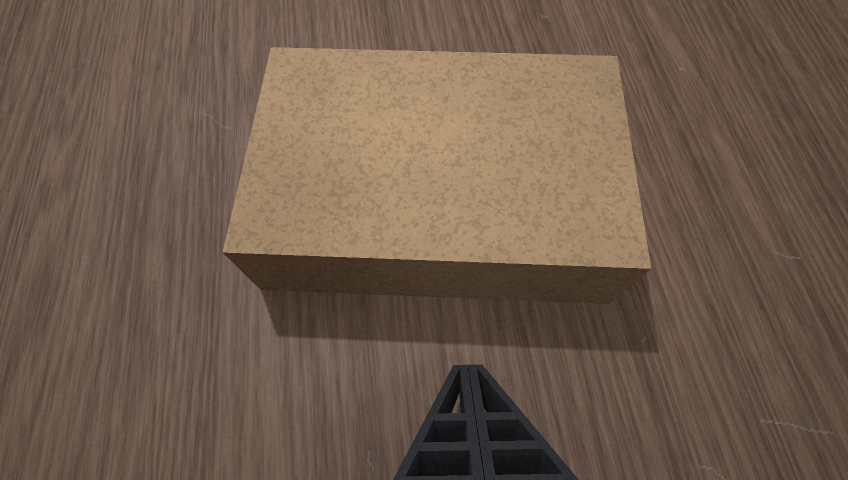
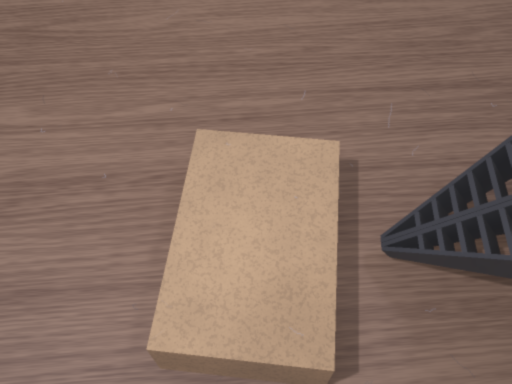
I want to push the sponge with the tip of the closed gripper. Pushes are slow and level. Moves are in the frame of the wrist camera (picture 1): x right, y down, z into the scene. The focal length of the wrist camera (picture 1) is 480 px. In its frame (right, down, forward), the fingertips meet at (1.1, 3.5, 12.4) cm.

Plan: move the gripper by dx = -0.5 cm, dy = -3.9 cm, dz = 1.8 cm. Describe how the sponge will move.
It slides along with almost no turn.

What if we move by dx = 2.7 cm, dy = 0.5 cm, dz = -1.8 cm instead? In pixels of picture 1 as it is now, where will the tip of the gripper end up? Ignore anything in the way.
(598, 422)

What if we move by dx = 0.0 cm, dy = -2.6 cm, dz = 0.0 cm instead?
(467, 276)

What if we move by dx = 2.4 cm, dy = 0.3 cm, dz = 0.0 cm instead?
(560, 388)
